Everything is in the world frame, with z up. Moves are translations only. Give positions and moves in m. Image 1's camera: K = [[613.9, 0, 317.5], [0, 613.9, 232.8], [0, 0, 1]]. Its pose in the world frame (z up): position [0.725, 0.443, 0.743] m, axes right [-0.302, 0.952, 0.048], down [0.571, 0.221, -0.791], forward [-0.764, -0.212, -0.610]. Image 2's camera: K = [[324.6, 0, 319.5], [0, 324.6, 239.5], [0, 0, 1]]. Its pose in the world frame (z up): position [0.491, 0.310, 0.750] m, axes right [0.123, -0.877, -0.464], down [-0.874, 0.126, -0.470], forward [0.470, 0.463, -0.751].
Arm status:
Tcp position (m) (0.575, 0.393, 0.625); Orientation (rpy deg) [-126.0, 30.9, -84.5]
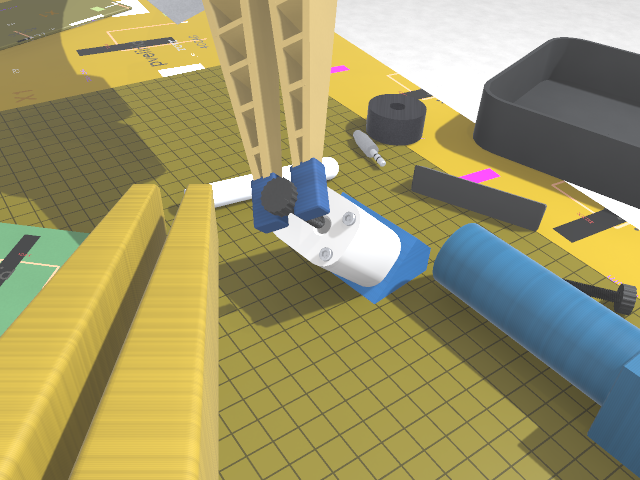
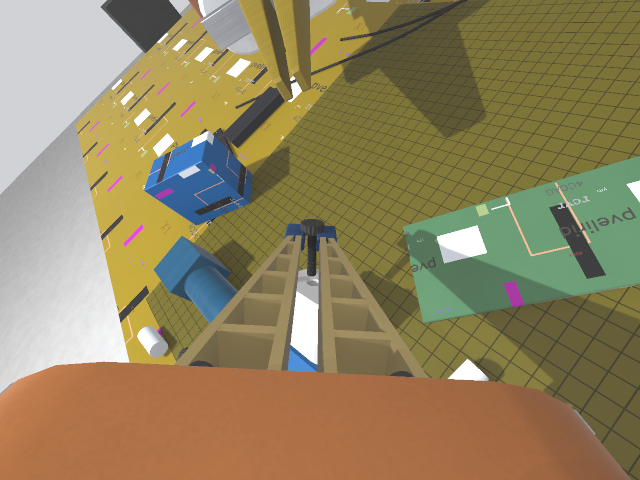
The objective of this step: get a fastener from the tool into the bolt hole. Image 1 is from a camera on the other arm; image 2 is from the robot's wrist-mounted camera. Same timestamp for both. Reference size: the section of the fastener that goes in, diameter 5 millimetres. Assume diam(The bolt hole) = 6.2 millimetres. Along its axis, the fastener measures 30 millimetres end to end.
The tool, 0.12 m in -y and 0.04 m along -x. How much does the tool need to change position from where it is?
(-0.040, -0.120, 0.000)
